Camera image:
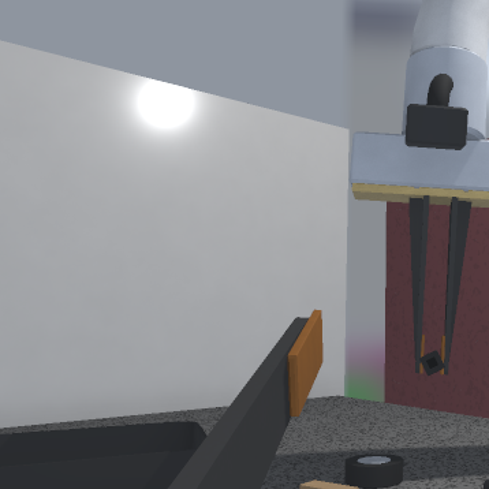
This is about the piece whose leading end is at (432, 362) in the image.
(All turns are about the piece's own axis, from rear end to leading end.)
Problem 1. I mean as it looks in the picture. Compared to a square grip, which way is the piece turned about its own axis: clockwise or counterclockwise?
counterclockwise
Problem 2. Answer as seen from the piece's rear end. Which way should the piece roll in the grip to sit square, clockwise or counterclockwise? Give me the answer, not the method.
counterclockwise
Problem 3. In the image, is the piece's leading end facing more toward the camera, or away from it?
toward
